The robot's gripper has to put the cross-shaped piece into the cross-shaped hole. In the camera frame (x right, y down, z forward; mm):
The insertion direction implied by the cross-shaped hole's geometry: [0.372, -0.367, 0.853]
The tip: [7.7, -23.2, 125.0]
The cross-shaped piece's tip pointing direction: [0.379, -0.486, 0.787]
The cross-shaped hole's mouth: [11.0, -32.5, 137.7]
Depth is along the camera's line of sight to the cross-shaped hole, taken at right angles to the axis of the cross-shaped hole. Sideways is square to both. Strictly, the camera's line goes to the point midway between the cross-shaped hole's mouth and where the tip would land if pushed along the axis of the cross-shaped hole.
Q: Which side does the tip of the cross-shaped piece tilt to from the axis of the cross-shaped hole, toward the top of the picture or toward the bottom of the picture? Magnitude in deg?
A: 6 deg up
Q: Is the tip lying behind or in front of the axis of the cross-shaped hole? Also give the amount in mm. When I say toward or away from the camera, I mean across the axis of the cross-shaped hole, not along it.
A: 0.3 mm in front
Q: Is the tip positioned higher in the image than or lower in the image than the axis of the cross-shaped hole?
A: Lower
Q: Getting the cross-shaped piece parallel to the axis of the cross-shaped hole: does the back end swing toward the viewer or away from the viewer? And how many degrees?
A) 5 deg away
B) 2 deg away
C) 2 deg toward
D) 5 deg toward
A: D
